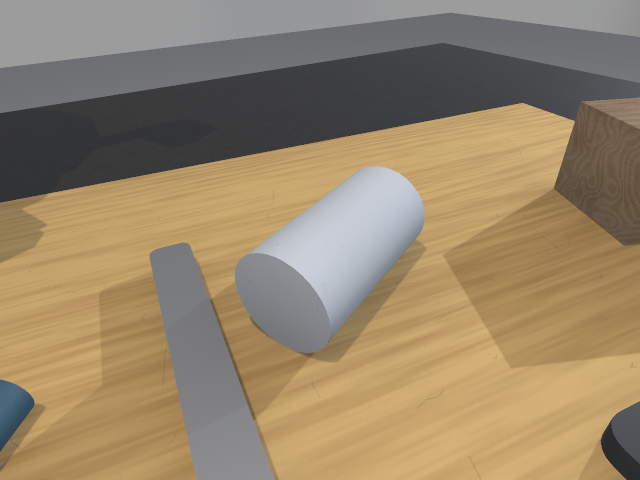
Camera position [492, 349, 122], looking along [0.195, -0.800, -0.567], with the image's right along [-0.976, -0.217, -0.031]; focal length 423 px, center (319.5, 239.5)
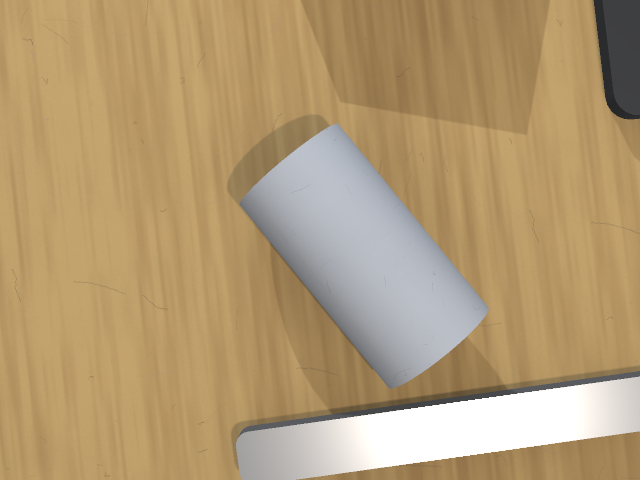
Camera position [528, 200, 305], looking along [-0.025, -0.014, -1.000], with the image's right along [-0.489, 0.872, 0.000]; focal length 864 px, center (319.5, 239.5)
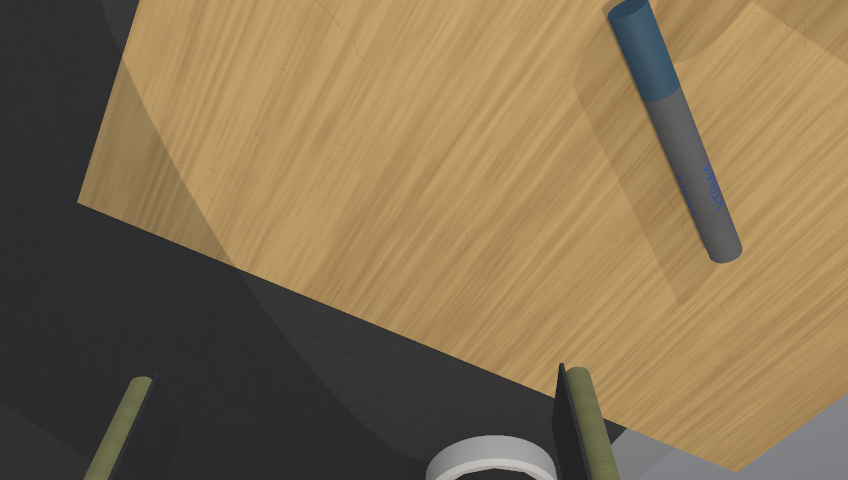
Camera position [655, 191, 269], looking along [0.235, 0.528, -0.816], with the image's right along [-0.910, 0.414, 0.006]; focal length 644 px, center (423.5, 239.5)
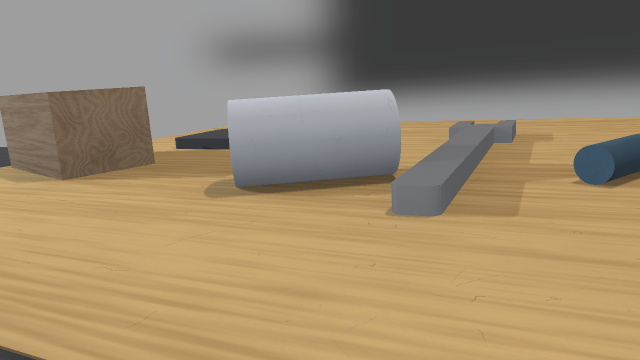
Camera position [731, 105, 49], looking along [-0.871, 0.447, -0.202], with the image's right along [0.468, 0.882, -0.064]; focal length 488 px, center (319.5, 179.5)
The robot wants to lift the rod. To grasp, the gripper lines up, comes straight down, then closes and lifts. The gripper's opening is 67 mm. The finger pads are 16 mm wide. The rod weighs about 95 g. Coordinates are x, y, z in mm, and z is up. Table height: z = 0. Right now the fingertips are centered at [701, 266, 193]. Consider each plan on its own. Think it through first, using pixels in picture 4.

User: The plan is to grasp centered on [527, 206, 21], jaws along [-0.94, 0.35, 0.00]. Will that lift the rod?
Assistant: Open fingertips: [303, 133] and [319, 150]
Their height above the table: 21 mm
Way in: clear.
The fingers overlap it by 21 mm from their tips.
Width at the pads: 41 mm
Once gripped, the pads press on it head-on.
Weight: about 95 g
Center of mass: [312, 137], 2 mm horizontally from the middle of where it's gripped
The pads can hold that.
Answer: Yes

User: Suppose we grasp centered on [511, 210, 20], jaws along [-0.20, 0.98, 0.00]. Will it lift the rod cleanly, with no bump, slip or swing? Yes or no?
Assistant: Open fingertips: [245, 148] and [352, 131]
Their height above the table: 20 mm
Way in: a finger hits the rod at [232, 102].
Answer: No

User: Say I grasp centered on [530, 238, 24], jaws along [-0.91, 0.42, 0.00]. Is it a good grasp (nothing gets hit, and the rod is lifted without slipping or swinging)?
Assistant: Open fingertips: [361, 122] and [382, 135]
Their height above the table: 24 mm
Way in: clear.
The fingers overlap it by 18 mm from their tips.
Width at the pads: 41 mm
Once gripped, the pads press on it about 5° from head-on.
Weight: about 95 g
Center of mass: [312, 137], 29 mm horizontally from the middle of where it's gripped
The pads can hold that.
Answer: Yes.
